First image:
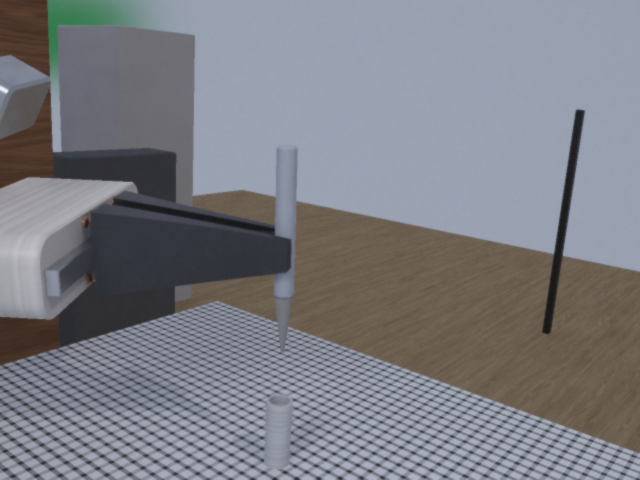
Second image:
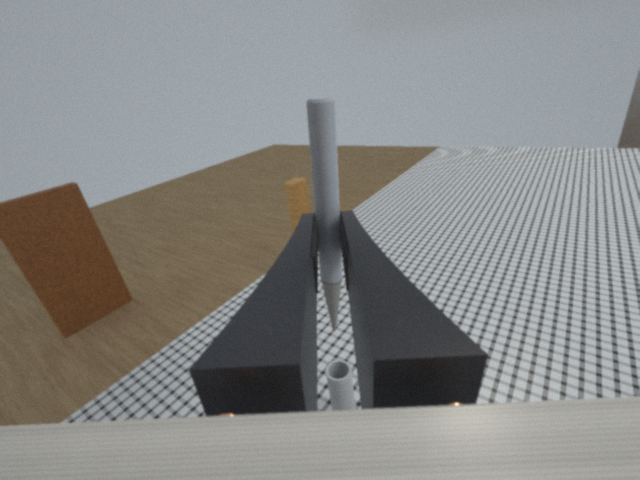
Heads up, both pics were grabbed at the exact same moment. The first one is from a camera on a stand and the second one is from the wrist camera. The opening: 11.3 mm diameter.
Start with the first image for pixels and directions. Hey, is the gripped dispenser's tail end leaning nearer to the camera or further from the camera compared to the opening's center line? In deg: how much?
3.2° nearer

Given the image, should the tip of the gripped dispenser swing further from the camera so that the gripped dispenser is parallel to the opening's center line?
No

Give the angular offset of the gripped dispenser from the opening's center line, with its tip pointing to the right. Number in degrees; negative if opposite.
1.4

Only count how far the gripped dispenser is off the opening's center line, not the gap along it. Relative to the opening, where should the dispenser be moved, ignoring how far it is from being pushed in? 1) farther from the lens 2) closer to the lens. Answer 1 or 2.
1
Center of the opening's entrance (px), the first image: (279, 400)
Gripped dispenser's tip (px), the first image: (282, 351)
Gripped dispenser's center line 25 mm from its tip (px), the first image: (283, 306)
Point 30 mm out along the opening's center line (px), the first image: (282, 347)
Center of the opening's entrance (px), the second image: (338, 369)
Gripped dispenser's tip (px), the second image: (334, 329)
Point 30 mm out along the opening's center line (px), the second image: (332, 327)
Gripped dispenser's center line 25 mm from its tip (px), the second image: (332, 288)
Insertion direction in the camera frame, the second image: [0.12, 0.88, 0.45]
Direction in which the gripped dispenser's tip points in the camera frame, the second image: [0.07, 0.88, 0.47]
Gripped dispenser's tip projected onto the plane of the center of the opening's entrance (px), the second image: (340, 369)
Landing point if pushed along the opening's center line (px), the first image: (279, 401)

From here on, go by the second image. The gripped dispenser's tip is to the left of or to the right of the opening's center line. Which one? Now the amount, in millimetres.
0.9 mm right
